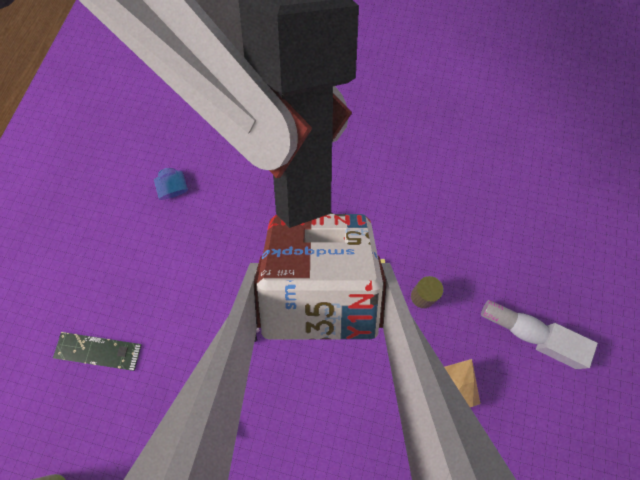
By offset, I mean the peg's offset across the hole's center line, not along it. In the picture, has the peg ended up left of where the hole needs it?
Yes
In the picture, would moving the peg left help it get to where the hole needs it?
No
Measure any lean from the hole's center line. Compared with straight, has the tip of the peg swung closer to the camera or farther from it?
farther
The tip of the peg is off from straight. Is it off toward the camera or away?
away
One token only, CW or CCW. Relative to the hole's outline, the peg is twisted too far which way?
CCW
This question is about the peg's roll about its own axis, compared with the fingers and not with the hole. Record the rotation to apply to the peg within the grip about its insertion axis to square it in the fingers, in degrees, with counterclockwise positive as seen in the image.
+24.8°
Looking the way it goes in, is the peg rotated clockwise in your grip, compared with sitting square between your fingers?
Yes
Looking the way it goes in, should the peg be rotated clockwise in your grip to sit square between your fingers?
No
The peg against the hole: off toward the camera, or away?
toward the camera
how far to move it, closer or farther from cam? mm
farther, 13.1 mm
